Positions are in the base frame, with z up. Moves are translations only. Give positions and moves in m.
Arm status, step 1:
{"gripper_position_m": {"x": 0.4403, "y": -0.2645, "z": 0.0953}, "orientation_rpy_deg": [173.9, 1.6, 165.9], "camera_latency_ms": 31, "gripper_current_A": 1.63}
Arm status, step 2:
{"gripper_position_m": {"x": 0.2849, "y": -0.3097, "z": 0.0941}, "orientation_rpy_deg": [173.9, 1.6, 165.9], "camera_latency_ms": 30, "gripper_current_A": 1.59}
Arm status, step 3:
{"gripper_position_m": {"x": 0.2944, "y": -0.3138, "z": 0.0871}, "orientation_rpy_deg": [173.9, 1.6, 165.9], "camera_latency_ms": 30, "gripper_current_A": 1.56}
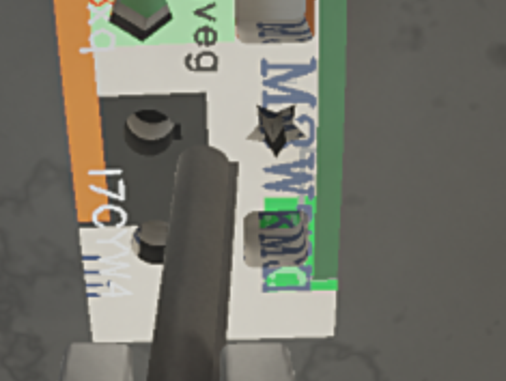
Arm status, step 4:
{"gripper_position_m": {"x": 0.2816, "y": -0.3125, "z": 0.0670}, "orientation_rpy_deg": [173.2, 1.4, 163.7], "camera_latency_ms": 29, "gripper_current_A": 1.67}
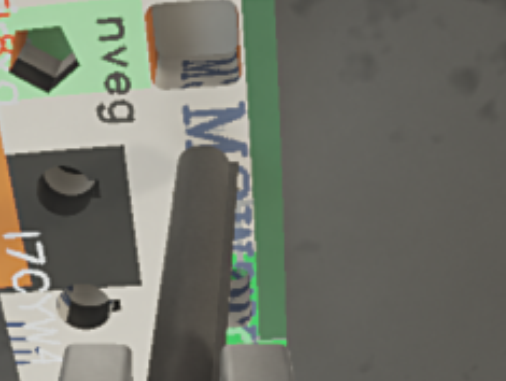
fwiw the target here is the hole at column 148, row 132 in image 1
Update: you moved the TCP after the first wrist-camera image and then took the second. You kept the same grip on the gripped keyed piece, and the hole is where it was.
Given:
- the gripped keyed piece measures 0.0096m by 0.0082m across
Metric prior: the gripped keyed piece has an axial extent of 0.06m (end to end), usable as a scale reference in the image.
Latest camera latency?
29 ms
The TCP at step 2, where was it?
{"x": 0.2849, "y": -0.3097, "z": 0.0941}
